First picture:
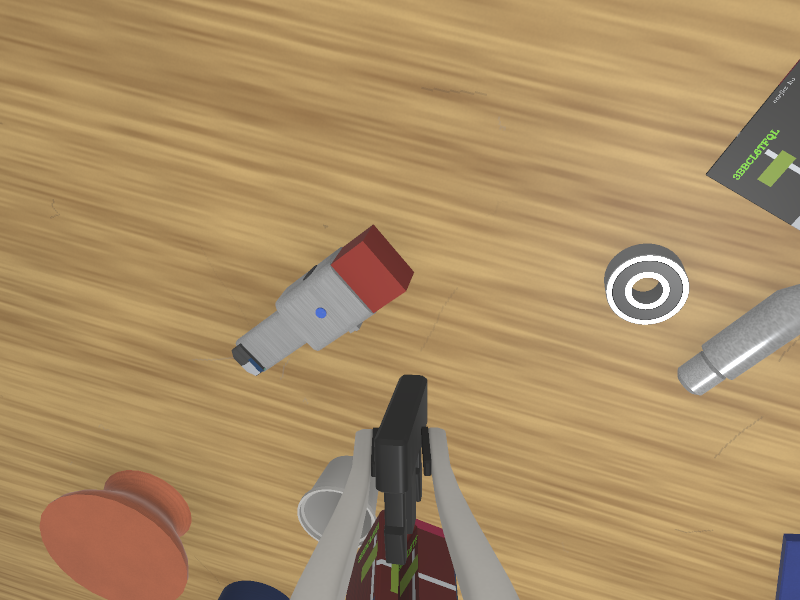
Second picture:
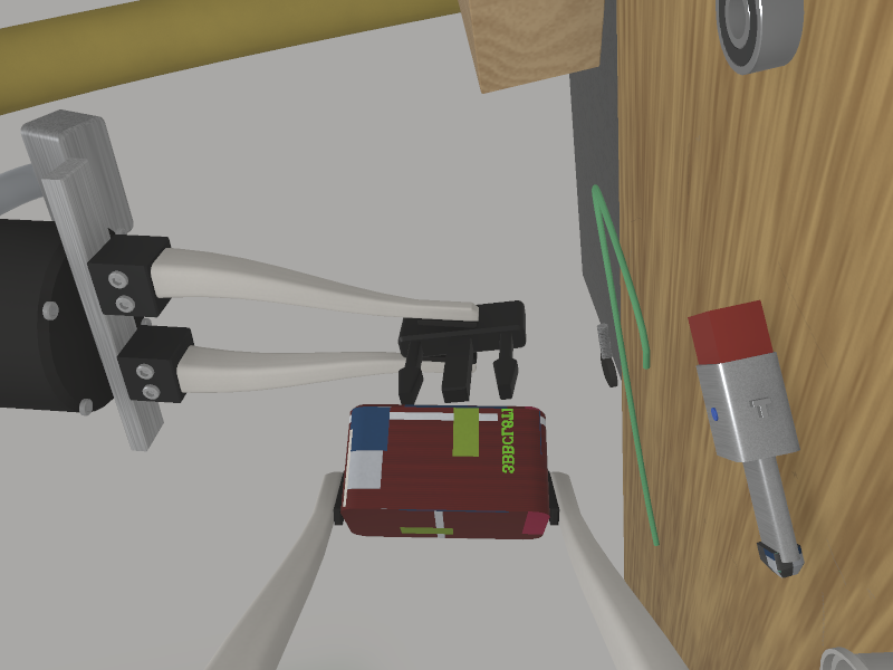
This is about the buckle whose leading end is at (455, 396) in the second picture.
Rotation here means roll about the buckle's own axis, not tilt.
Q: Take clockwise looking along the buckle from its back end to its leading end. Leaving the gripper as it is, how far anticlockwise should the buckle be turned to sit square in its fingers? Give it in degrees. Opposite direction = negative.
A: 10.7
